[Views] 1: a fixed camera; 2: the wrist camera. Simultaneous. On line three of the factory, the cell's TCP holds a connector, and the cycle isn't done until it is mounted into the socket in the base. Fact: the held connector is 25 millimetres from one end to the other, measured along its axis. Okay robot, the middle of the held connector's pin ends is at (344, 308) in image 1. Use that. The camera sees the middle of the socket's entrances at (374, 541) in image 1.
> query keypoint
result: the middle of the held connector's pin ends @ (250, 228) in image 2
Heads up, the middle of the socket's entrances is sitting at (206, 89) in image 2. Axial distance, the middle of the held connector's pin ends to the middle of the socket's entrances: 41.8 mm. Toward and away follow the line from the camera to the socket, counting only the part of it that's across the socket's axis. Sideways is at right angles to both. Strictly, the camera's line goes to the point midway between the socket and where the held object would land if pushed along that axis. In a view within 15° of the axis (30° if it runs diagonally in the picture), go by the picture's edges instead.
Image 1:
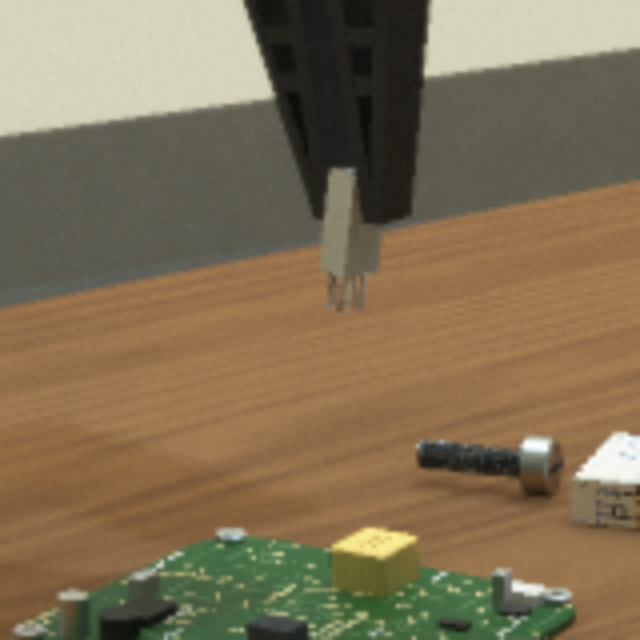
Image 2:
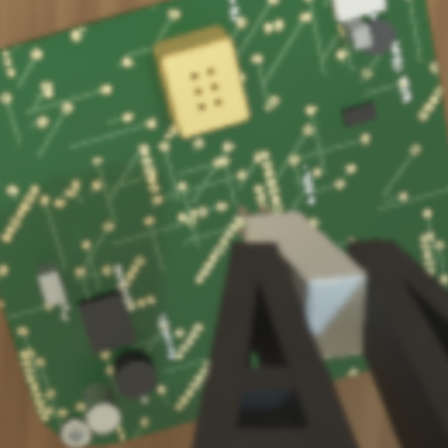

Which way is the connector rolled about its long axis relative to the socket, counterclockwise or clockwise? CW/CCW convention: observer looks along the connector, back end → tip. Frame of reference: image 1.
Clockwise
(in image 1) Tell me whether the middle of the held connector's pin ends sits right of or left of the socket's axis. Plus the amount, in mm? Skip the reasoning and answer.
Left, 4.6 mm
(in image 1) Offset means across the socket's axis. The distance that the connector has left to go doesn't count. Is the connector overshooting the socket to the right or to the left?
left
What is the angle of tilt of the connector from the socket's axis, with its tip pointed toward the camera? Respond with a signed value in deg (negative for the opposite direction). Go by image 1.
-1.0
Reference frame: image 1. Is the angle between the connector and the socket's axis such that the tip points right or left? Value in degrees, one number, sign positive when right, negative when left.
-6.8
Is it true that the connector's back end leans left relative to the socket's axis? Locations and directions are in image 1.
No
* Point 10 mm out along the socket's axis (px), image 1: (373, 486)
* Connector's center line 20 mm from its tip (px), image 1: (356, 197)
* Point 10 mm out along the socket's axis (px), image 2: (221, 112)
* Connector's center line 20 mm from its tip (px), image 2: (317, 298)
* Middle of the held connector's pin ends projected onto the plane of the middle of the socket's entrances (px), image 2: (181, 107)
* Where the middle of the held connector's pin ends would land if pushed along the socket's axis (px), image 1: (348, 539)
